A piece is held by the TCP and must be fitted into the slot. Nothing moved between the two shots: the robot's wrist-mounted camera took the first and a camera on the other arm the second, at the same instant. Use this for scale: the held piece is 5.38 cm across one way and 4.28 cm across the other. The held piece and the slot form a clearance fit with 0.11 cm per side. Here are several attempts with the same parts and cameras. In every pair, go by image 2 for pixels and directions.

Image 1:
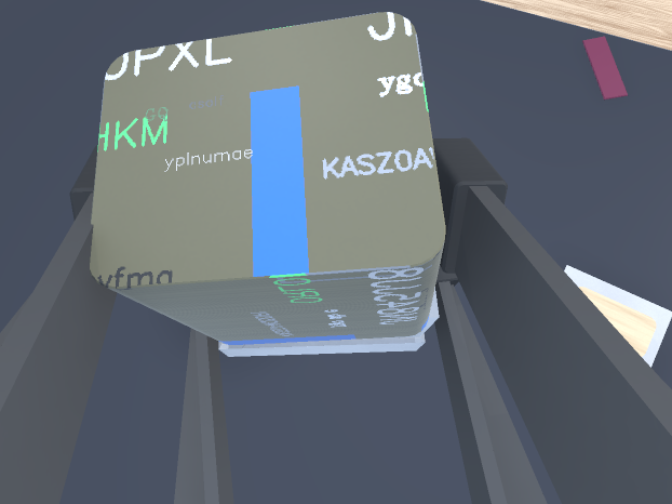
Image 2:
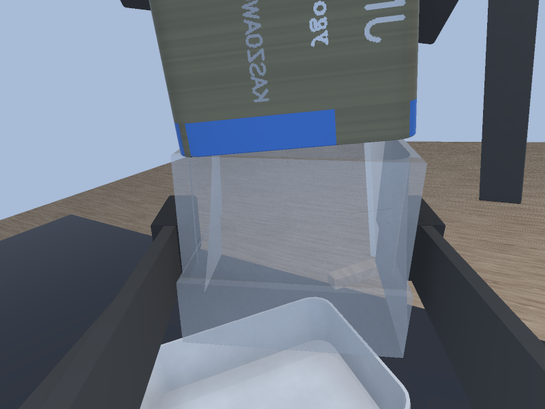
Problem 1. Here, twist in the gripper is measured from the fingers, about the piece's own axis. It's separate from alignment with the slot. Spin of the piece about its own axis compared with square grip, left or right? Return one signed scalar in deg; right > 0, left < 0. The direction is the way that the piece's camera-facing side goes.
0
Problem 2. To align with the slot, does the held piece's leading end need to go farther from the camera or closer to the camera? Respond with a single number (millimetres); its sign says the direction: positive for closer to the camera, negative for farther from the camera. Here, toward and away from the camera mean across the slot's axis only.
-8.3
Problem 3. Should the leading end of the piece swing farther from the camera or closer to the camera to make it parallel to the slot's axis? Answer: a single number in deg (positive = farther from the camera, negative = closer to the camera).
0
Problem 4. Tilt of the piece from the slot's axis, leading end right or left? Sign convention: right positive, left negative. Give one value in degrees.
7
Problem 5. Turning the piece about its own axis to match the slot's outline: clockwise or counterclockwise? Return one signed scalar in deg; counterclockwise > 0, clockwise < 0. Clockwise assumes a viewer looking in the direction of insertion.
0
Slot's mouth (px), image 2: (298, 136)
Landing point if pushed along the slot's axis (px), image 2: (296, 143)

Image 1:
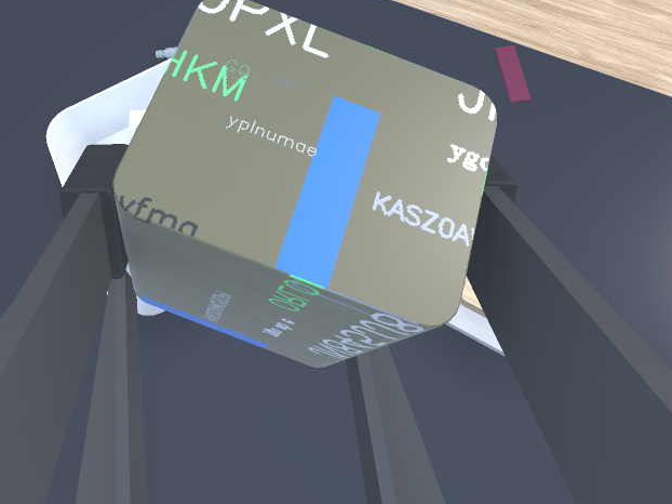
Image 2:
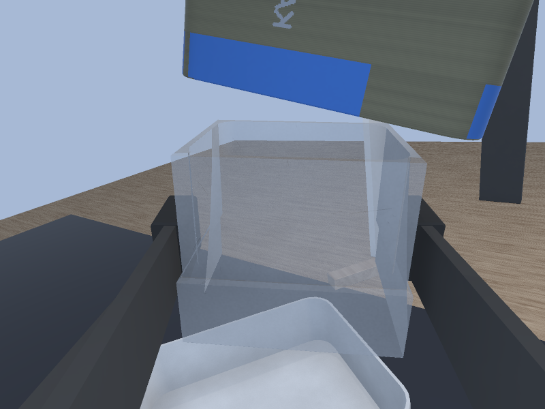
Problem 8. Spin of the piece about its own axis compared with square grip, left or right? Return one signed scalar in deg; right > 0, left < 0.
-20
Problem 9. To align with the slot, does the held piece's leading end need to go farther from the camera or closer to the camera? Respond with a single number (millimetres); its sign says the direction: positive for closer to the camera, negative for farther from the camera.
-27.4
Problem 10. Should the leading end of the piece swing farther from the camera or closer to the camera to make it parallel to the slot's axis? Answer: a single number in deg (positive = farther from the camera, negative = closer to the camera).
-1
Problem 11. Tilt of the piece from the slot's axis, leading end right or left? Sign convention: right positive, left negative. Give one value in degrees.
-8
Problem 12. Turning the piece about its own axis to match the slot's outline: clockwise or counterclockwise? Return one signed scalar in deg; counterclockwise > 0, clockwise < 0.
20
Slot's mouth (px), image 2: (298, 136)
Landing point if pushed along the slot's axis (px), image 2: (335, 164)

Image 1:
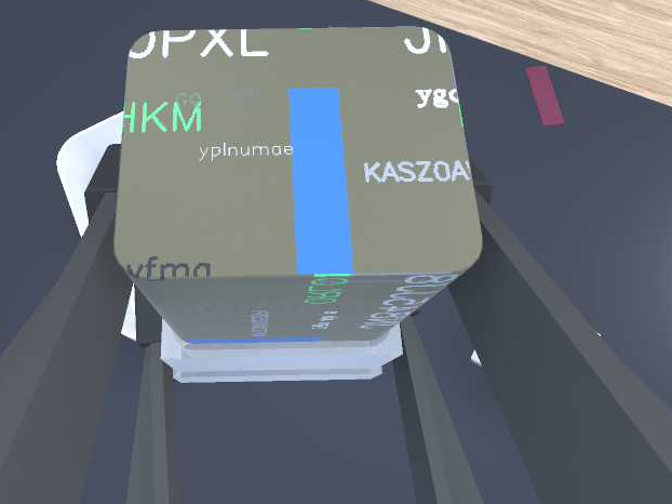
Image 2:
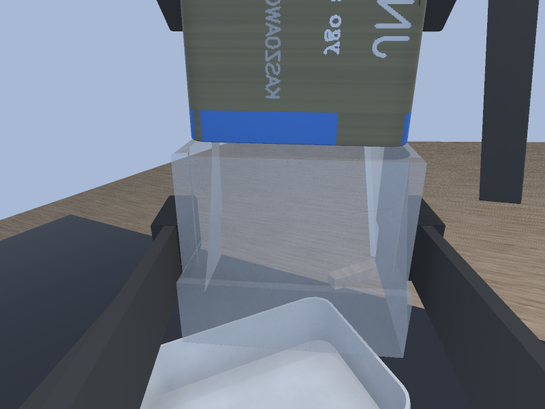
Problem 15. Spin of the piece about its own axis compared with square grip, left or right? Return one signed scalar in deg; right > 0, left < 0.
0
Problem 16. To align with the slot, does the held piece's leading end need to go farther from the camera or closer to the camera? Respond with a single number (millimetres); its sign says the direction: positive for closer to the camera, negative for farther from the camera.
0.0
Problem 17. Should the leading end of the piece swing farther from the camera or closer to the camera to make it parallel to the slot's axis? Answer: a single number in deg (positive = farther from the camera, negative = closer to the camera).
0
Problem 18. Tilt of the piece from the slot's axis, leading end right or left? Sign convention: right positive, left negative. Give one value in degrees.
0
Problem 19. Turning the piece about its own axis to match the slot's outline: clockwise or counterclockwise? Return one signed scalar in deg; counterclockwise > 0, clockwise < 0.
0
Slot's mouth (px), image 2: (298, 136)
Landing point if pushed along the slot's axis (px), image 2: (298, 136)

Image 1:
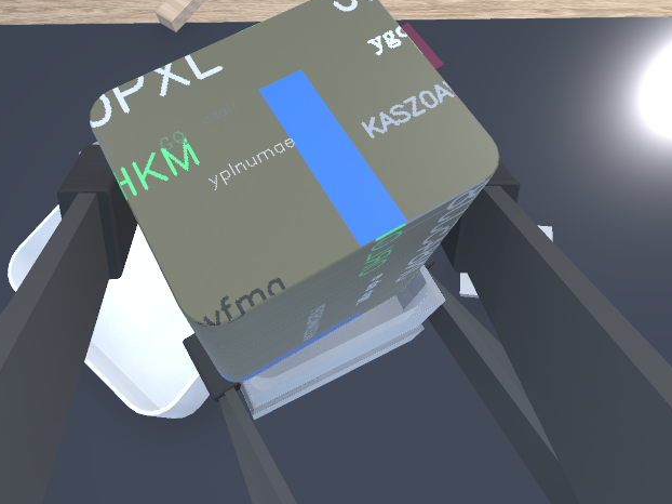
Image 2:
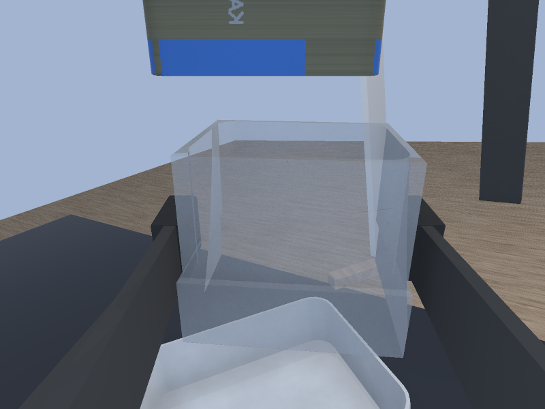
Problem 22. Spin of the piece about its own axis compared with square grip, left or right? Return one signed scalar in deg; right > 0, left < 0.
28
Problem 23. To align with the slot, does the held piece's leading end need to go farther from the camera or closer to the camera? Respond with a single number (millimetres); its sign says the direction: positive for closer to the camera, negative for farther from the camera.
0.9
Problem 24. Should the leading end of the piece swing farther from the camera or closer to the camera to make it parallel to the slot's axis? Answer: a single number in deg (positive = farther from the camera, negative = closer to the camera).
0
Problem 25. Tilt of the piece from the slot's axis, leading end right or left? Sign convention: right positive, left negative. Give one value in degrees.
0
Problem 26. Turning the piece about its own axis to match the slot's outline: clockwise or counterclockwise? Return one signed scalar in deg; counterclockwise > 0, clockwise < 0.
-3
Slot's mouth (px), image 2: (298, 136)
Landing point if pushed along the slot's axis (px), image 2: (268, 135)
